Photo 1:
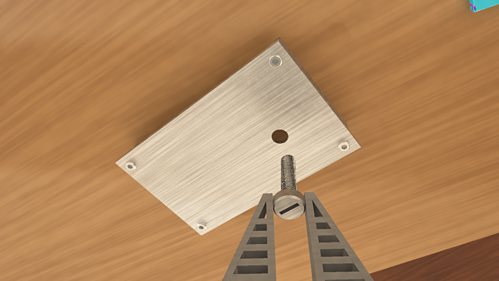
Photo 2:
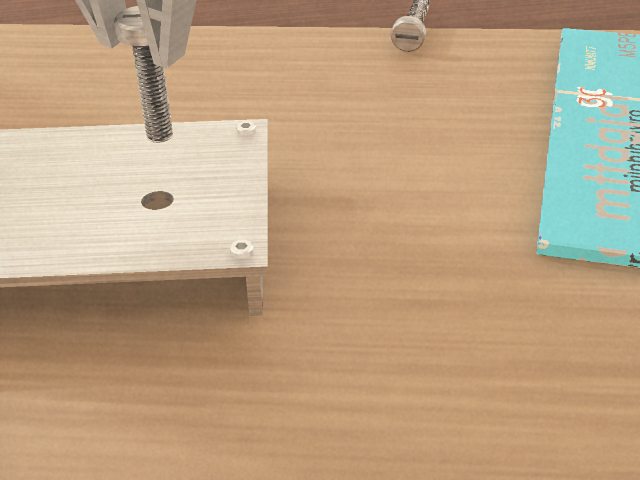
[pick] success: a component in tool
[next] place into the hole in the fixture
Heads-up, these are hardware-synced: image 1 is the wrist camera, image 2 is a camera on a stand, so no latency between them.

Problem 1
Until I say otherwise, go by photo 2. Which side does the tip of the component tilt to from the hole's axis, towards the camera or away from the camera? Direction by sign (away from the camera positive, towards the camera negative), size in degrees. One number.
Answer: 0
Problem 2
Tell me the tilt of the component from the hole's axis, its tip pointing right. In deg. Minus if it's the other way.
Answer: 0
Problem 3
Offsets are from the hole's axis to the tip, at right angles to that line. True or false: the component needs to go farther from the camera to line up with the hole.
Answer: True
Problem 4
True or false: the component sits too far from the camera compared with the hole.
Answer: False
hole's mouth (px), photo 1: (279, 136)
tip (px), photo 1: (288, 160)
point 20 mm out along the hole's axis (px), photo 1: (279, 163)
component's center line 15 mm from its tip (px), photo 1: (288, 184)
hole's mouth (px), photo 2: (157, 200)
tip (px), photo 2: (159, 136)
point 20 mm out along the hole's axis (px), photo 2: (145, 125)
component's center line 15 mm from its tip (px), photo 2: (150, 74)
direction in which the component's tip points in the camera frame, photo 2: [0.02, 0.79, 0.61]
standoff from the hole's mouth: 18.2 mm
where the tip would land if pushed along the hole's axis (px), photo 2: (169, 203)
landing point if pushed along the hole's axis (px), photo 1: (287, 135)
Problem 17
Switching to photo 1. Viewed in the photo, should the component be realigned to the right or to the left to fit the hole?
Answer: Left
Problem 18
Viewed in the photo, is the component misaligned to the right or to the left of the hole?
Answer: Right
